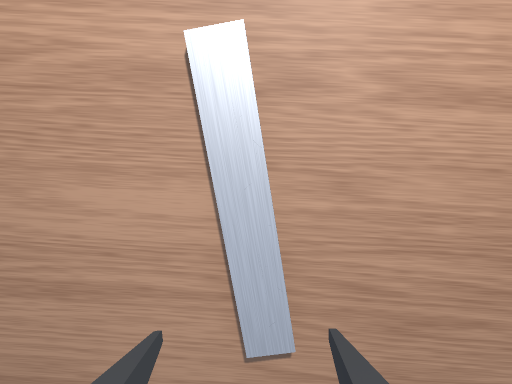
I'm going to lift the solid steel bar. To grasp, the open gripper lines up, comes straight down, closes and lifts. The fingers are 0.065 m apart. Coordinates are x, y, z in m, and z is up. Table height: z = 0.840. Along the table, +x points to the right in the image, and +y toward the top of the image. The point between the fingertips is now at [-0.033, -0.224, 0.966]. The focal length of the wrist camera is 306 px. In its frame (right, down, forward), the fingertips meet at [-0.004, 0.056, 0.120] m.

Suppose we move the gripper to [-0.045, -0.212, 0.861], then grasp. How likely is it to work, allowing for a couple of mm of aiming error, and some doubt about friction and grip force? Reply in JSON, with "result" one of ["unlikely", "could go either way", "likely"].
{"result": "unlikely"}

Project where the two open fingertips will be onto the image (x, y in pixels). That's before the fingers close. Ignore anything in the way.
[192, 225] and [282, 222]

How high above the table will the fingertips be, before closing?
0.021 m
